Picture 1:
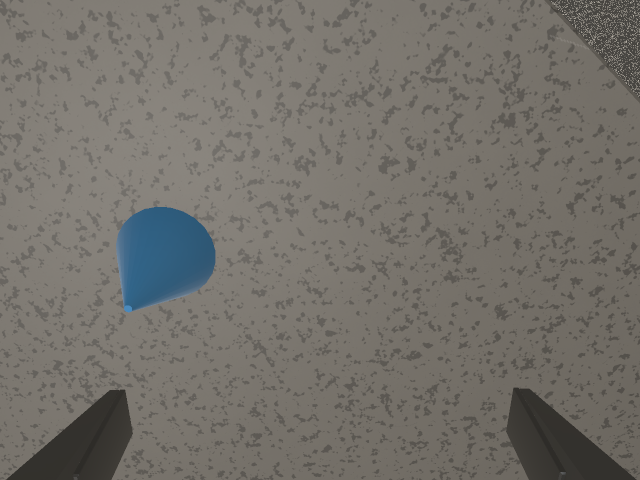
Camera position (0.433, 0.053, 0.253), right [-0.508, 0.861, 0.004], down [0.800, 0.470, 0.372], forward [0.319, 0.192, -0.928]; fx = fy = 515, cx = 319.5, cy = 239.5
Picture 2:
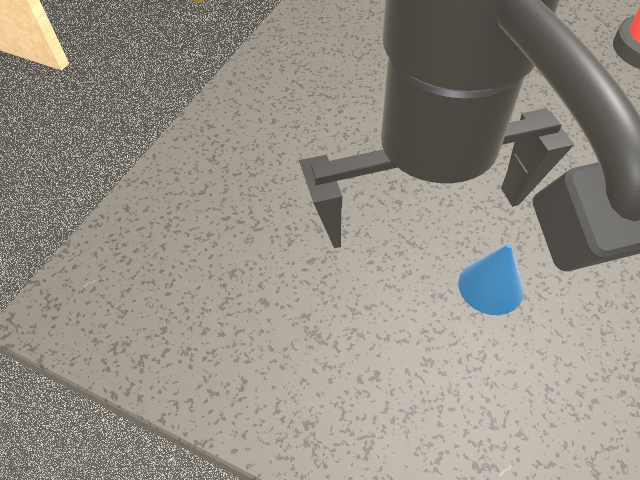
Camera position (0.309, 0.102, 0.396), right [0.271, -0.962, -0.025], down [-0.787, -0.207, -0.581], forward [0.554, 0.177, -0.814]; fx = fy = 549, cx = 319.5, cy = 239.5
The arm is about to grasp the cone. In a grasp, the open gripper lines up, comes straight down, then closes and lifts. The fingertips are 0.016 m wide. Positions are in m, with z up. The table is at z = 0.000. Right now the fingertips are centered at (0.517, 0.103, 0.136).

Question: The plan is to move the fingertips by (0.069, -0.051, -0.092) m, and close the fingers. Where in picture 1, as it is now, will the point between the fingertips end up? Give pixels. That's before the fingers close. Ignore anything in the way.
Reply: (151, 336)

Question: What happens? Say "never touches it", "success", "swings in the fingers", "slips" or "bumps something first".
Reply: never touches it

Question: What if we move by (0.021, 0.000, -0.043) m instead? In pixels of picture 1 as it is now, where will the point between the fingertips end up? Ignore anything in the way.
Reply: (291, 369)

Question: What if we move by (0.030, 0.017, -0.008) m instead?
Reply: (319, 479)
